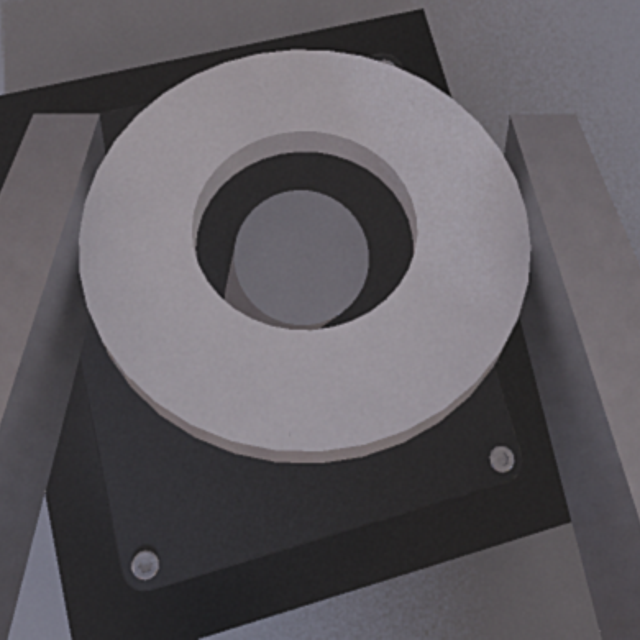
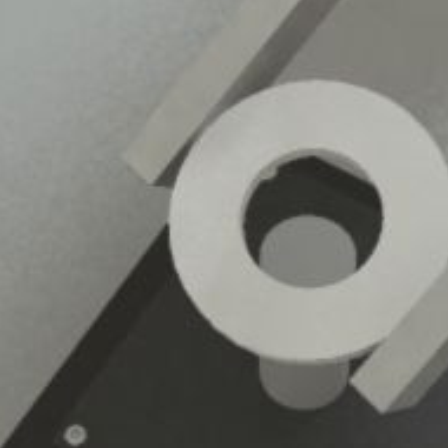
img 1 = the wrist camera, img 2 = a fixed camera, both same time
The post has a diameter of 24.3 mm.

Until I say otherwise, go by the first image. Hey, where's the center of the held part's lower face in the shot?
(304, 242)
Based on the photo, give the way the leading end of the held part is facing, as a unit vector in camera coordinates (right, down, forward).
[0.00, 0.56, 0.83]
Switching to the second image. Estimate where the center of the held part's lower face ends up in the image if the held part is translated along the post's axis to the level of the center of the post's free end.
(313, 258)
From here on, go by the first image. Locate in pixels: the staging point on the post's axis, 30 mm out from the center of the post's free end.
(323, 223)
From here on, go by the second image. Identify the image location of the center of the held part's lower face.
(314, 224)
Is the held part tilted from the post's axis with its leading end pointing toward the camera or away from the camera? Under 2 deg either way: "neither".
Away
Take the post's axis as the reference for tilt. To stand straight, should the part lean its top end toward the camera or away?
away
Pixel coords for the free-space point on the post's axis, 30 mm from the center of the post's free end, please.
(310, 192)
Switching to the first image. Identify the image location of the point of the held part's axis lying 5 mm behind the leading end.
(304, 227)
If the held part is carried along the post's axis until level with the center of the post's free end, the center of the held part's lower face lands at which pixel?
(294, 258)
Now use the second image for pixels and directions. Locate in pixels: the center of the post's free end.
(308, 256)
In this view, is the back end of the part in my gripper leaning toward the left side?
Yes
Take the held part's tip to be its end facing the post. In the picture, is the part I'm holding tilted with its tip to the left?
No
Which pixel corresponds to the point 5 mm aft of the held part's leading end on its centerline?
(311, 219)
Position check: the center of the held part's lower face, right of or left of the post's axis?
Right
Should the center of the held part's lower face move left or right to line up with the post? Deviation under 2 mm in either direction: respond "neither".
neither
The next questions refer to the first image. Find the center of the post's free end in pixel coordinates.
(301, 256)
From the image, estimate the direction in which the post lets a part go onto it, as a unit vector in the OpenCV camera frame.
[-0.11, 0.28, 0.95]
